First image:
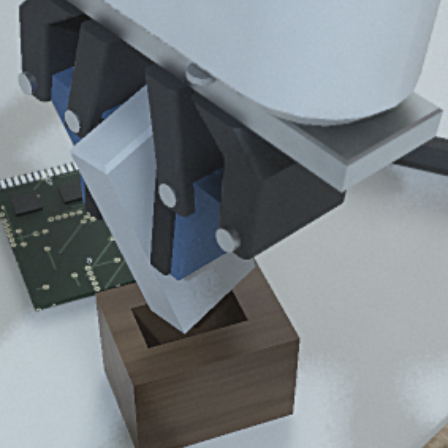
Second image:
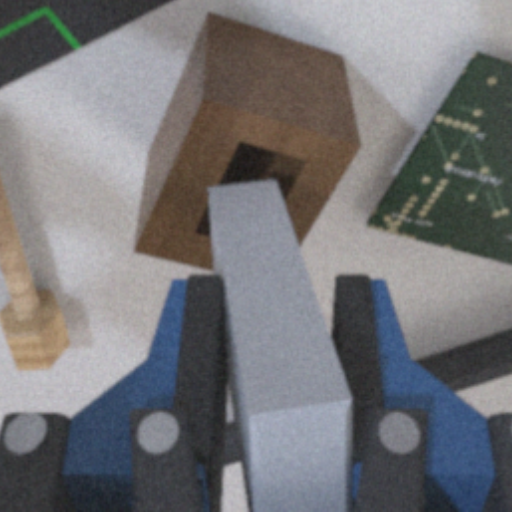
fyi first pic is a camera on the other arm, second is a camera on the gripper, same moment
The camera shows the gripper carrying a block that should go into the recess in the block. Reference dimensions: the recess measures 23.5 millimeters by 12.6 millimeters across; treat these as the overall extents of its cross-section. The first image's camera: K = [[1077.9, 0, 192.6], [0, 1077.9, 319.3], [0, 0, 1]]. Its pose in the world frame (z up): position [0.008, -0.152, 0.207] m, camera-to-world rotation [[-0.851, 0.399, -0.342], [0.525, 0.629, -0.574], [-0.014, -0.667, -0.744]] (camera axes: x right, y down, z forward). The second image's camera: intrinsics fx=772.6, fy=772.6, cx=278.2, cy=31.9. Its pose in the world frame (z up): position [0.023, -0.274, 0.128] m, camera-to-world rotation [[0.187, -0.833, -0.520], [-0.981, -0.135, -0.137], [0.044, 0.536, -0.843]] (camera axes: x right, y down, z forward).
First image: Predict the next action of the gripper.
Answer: Tilt the block's rear end 15° right and 4° away from the camera, pivoting on its leading end. Twist it 23° clockwise, as seen from its rear end. Move the block 0.35 cm left and 0.18 cm towards the camera. Then guide it straight in.

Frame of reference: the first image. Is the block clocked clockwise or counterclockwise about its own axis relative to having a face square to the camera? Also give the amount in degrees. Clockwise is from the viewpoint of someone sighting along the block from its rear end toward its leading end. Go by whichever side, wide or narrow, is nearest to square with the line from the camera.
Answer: 25° counterclockwise

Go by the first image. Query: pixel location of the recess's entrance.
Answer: (189, 314)

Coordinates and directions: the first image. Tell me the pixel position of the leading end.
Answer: (204, 290)

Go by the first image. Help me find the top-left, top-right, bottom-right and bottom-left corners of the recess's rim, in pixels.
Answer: (130, 308), (227, 282), (248, 320), (148, 348)

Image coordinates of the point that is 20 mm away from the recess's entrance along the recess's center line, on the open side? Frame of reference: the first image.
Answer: (187, 250)

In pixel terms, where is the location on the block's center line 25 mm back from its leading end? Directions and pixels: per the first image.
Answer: (171, 215)

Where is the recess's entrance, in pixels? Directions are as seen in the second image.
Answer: (249, 197)

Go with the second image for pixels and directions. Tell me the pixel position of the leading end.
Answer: (244, 237)

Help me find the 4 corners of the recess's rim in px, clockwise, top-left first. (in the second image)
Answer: (239, 140), (308, 160), (257, 249), (193, 233)

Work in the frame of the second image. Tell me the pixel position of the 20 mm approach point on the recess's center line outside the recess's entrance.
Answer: (250, 289)

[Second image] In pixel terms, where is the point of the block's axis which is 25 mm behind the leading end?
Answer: (267, 334)

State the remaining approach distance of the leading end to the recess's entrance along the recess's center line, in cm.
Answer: 0.57 cm

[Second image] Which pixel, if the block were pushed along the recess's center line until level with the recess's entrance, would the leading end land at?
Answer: (244, 213)

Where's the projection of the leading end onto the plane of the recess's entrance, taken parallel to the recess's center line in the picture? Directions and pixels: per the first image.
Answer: (204, 308)

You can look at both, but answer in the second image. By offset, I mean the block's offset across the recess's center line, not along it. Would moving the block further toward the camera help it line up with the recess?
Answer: Yes

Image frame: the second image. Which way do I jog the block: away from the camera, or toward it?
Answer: toward
